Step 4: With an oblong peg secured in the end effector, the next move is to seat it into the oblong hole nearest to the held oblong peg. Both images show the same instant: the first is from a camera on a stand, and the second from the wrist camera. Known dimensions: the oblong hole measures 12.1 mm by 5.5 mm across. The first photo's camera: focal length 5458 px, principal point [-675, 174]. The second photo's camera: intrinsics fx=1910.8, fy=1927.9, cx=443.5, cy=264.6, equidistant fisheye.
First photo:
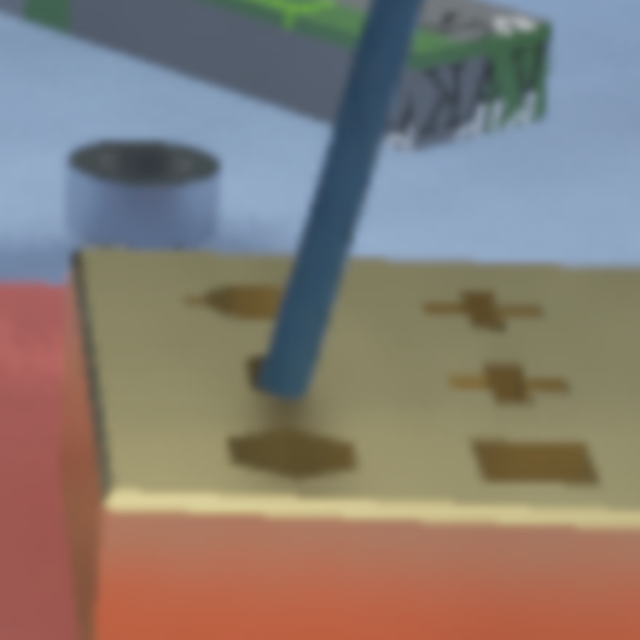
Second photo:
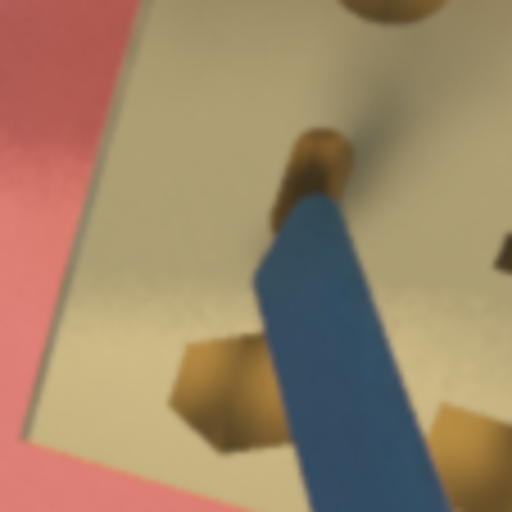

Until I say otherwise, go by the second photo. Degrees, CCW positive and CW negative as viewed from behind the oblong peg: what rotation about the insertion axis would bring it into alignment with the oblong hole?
13°
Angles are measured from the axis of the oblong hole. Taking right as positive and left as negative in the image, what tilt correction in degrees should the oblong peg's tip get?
13°
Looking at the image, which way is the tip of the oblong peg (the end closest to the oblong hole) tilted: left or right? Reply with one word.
left
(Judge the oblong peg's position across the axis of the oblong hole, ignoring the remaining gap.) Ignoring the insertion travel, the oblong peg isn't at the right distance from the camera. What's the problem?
It's too far from the camera.
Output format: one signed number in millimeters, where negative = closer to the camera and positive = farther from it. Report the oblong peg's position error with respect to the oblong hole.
5
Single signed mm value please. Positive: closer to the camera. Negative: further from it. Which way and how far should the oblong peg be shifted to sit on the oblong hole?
5
